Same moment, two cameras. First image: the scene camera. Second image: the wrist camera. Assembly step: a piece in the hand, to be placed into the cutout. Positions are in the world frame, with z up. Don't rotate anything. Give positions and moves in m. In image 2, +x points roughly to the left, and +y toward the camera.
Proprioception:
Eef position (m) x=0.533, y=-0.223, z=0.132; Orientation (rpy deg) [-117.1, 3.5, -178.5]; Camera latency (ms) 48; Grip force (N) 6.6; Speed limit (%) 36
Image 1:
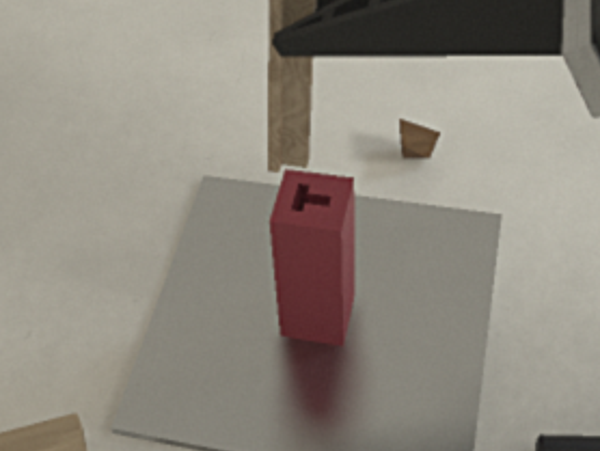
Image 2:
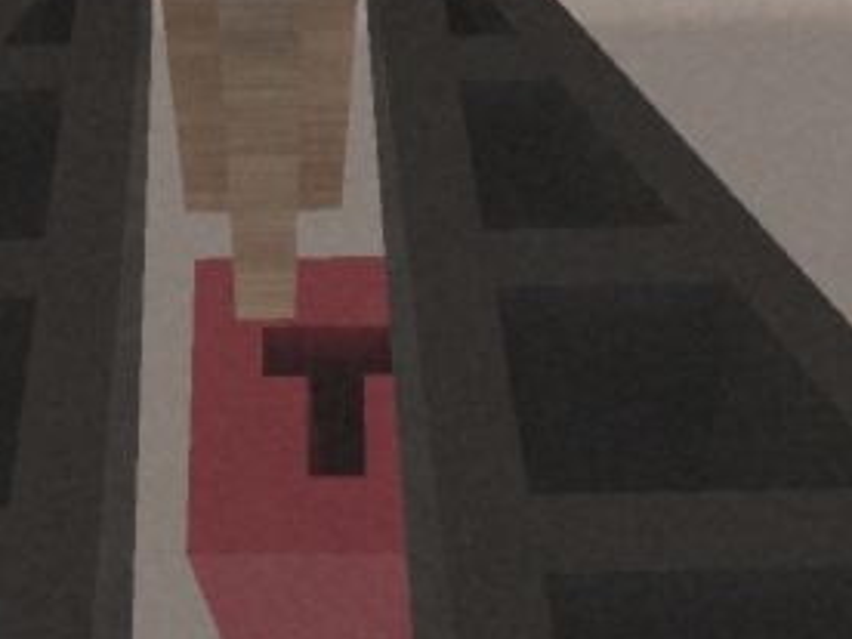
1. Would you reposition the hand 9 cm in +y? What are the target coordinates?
x=0.533, y=-0.133, z=0.132

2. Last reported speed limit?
36%
